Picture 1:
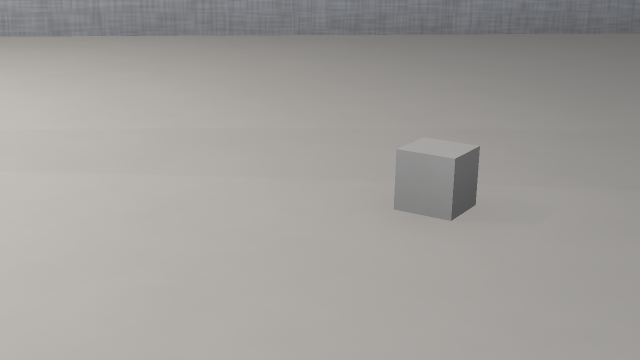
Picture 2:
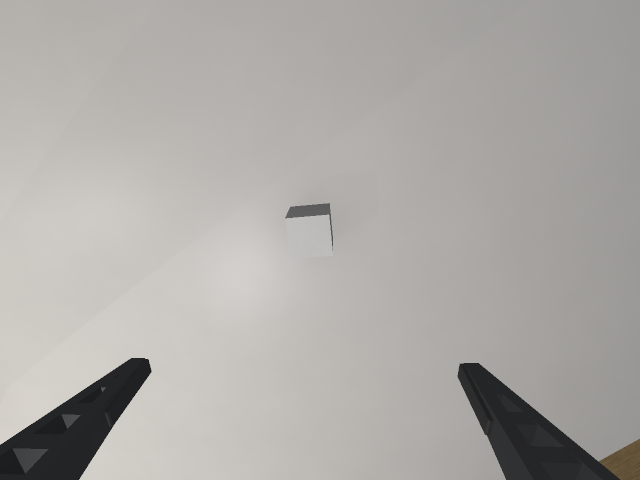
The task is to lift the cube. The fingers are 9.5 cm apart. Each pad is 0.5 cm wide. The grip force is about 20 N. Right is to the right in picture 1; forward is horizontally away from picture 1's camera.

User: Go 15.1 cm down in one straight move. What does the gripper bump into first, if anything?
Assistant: Nothing
